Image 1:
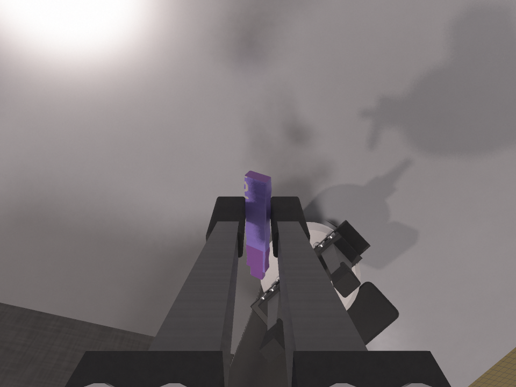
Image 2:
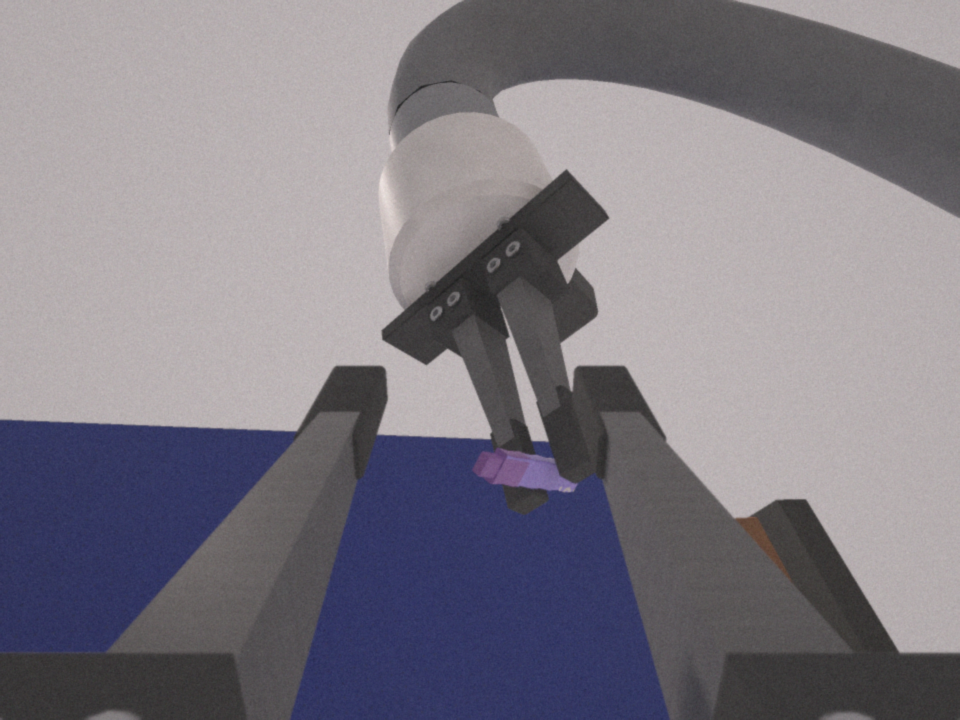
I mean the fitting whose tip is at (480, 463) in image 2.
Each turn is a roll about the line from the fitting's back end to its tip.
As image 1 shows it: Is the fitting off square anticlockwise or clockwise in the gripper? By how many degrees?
30° clockwise
